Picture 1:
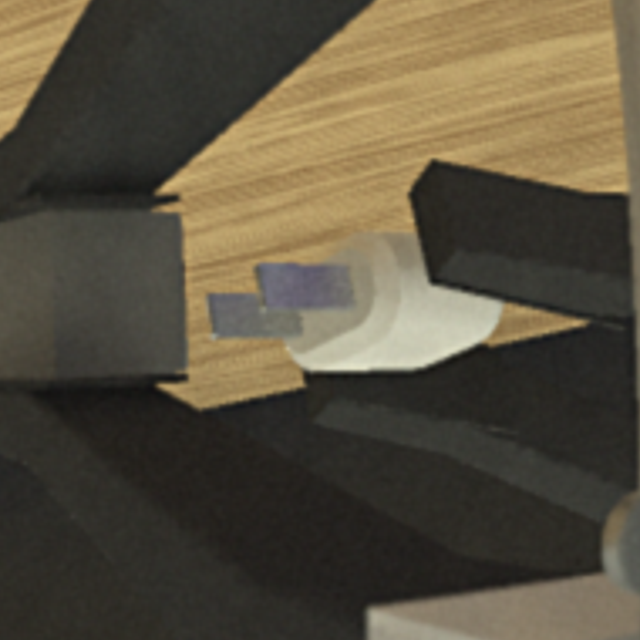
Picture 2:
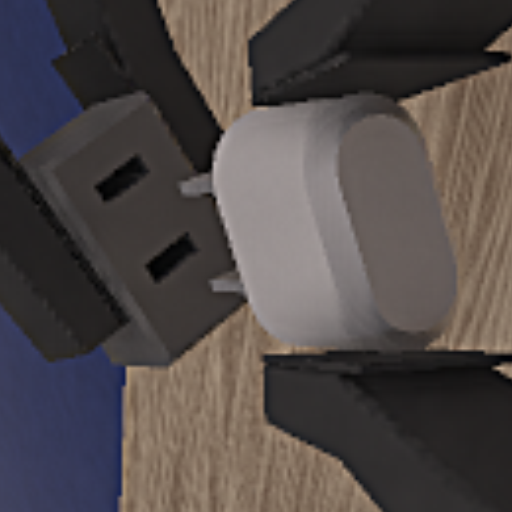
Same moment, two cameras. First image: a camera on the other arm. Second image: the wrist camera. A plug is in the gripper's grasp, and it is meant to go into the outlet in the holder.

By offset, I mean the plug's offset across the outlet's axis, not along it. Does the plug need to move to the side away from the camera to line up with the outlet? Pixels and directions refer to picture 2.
No
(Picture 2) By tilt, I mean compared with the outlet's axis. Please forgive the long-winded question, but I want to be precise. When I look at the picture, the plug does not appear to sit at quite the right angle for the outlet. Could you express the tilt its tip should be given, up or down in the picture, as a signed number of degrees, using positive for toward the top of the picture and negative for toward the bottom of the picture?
-2°
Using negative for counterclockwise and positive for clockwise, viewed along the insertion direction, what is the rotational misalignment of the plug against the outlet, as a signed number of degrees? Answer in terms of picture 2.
+15°
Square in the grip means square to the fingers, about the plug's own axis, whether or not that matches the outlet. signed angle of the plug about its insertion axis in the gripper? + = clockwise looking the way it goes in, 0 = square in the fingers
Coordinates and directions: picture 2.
-18°
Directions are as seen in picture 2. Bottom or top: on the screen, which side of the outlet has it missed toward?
bottom
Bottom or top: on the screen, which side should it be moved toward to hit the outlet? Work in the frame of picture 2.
top
